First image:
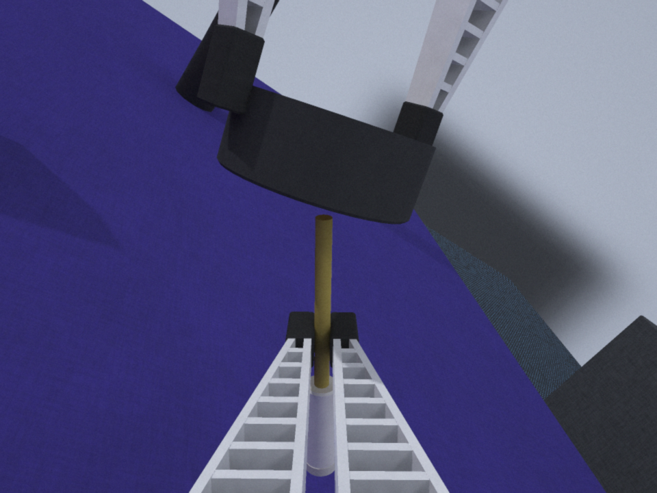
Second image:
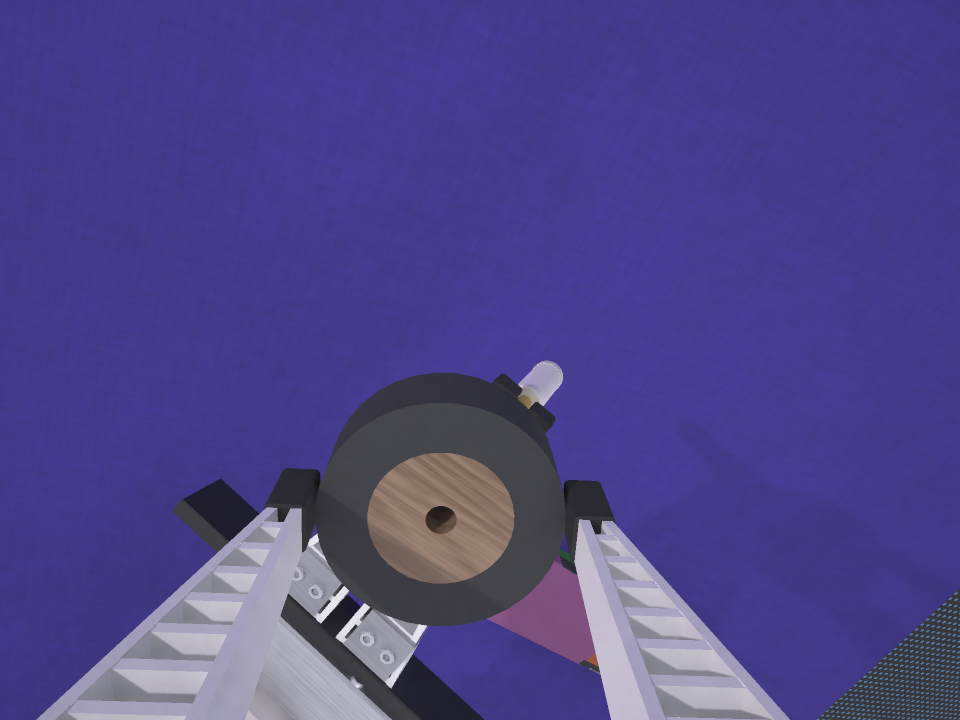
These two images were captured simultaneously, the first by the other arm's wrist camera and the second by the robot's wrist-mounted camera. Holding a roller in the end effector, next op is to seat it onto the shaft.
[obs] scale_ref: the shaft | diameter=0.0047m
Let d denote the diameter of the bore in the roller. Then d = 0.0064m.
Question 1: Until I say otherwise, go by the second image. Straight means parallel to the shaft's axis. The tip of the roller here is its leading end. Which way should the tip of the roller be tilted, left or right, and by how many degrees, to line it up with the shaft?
Right, 19 degrees
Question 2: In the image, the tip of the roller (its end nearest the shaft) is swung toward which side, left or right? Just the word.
left
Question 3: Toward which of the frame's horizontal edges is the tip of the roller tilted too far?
Toward the top edge
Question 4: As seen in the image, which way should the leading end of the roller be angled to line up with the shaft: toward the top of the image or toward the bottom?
bottom
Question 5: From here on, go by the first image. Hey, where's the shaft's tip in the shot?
(323, 217)
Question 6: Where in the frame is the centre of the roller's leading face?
(314, 189)
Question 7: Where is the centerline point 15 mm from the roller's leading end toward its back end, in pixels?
(332, 132)
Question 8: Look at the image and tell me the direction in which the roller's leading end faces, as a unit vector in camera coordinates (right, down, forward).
[-0.31, 0.92, 0.23]
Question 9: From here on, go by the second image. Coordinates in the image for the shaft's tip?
(467, 466)
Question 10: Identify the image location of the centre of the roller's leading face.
(443, 477)
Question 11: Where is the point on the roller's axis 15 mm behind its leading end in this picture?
(441, 509)
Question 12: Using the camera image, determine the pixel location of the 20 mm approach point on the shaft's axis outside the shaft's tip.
(438, 500)
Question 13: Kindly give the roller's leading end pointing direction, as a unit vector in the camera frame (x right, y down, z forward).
[-0.03, -0.30, 0.95]
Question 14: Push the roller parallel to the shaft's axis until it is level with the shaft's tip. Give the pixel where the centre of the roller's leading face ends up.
(455, 464)
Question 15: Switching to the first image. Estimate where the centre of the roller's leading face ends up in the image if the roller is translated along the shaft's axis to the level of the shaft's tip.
(314, 219)
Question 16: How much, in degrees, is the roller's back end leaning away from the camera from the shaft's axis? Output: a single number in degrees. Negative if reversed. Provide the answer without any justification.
9
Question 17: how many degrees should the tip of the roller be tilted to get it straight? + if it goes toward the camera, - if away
-9°
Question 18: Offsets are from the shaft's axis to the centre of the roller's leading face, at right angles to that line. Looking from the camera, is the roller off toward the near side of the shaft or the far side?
Near side
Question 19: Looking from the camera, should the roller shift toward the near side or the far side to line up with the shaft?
Far side
